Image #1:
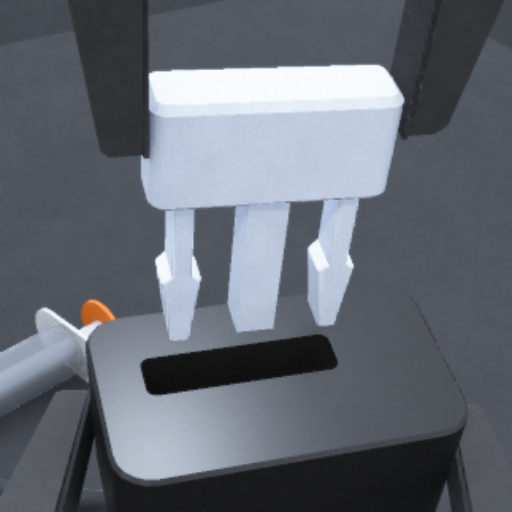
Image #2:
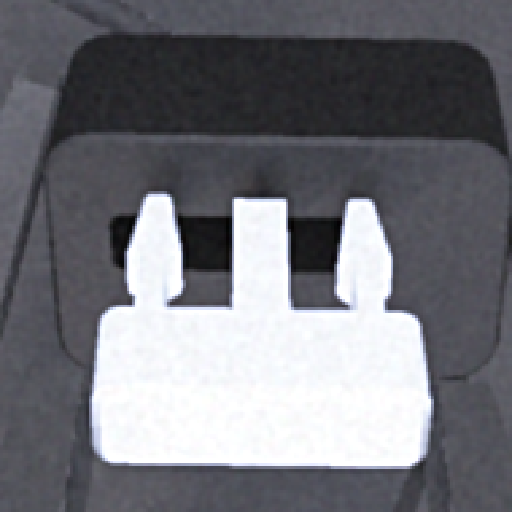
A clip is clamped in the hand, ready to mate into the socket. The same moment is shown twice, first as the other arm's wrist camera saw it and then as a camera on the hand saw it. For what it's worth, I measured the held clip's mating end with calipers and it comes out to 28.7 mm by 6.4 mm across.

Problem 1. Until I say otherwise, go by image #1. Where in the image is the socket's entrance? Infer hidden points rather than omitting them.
(240, 363)
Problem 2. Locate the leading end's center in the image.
(249, 318)
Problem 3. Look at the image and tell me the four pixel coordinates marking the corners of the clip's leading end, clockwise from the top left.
(163, 311), (324, 297), (335, 324), (170, 341)
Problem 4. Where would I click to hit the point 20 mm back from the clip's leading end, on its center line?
(261, 213)
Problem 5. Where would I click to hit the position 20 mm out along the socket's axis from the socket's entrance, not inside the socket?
(247, 264)
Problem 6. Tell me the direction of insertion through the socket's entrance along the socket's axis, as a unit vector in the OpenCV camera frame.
[-0.09, 0.64, 0.76]
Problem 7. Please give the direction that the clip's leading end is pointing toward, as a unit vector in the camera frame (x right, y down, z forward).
[-0.12, 0.65, 0.75]
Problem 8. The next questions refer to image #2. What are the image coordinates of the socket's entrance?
(237, 244)
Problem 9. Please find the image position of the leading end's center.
(259, 222)
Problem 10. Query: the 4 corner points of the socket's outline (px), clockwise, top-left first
(108, 213), (365, 217), (363, 273), (112, 270)
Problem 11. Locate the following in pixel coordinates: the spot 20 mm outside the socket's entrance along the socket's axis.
(232, 339)
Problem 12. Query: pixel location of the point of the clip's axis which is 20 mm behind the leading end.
(260, 318)
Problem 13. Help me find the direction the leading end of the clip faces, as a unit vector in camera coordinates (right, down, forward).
[-0.05, -0.63, 0.78]
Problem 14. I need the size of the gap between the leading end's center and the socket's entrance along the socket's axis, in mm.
4
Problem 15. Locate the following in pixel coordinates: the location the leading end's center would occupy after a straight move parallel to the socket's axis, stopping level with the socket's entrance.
(259, 204)
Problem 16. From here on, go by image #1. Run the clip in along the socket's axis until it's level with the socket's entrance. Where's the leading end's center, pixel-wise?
(248, 336)
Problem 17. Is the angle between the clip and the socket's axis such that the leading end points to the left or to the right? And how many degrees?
1 degree left
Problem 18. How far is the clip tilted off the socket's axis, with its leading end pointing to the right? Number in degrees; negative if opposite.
-1
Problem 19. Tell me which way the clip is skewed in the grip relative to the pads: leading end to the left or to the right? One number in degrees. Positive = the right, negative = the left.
-1
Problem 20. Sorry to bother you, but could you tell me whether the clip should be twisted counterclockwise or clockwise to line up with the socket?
Counterclockwise
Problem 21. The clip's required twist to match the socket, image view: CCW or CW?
CCW
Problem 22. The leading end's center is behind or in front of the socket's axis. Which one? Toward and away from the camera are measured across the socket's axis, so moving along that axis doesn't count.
Behind
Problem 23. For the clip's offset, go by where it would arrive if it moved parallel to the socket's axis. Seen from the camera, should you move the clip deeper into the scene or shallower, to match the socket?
Shallower
